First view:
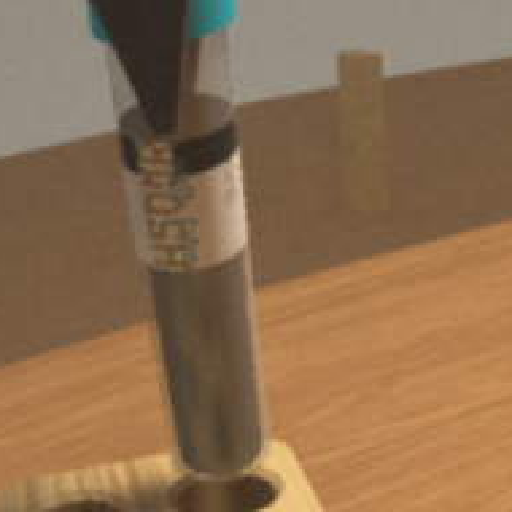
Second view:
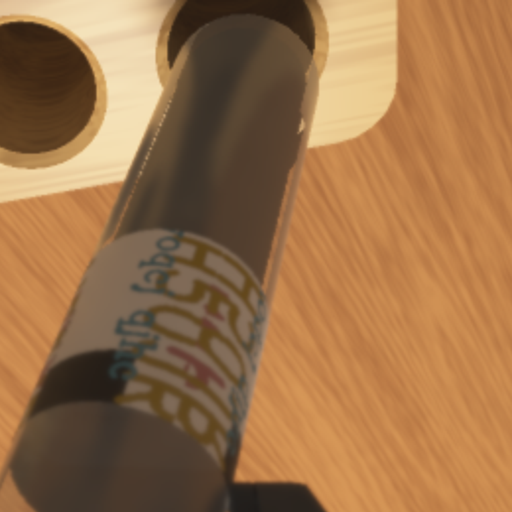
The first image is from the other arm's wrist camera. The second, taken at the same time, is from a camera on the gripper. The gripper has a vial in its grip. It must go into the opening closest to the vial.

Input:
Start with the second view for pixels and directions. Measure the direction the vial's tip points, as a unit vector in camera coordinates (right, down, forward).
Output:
[0.25, -0.72, 0.65]
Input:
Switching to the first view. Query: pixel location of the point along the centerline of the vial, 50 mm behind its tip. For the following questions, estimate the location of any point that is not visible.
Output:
(196, 277)
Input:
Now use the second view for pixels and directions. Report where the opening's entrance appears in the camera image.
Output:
(241, 53)
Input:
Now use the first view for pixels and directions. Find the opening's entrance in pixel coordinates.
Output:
(225, 490)
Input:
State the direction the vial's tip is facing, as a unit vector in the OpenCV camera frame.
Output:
[0.00, 0.74, 0.67]
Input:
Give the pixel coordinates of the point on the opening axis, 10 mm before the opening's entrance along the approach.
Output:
(221, 454)
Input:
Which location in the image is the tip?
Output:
(222, 453)
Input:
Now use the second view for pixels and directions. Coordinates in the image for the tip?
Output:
(245, 85)
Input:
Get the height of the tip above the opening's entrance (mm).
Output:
10.3 mm
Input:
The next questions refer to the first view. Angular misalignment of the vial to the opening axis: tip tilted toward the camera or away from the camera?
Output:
away
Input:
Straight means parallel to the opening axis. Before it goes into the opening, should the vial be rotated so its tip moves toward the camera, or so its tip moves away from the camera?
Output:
It should be rotated so its tip moves toward the camera.
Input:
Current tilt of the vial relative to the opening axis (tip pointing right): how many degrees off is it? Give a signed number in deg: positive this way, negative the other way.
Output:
2
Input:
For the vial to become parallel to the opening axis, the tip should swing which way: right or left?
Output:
left
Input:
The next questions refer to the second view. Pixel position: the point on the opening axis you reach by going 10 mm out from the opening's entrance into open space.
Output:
(245, 83)
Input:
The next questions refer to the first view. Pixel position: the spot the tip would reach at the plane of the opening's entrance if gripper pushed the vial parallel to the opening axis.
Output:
(226, 490)
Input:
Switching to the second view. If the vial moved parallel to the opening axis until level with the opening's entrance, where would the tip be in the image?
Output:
(241, 55)
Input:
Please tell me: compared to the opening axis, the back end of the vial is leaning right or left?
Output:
left
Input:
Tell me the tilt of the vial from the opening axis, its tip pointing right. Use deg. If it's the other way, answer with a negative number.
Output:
12
